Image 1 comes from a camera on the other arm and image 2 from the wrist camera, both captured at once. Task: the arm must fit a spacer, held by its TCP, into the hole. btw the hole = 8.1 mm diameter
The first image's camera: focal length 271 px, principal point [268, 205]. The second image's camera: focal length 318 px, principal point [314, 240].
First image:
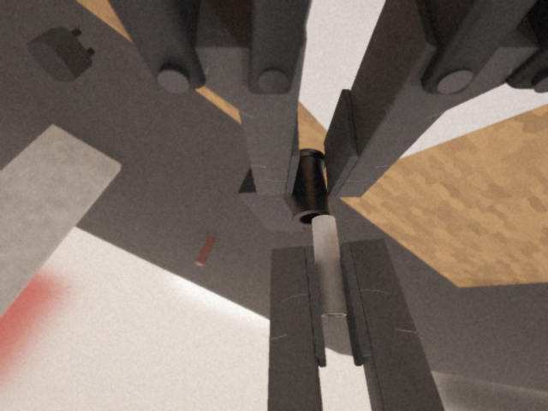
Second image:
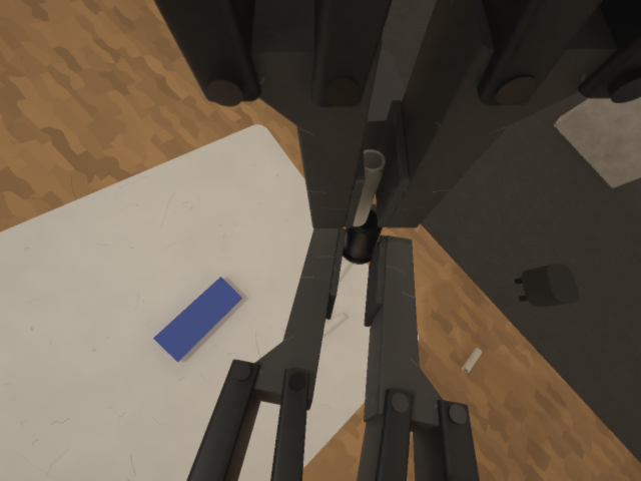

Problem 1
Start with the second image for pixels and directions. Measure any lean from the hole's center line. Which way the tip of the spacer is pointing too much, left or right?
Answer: It points too much to the left.
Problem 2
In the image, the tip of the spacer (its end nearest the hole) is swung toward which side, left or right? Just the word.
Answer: left
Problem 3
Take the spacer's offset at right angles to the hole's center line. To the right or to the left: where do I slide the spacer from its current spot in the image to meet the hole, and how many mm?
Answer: To the right, 3.7 mm
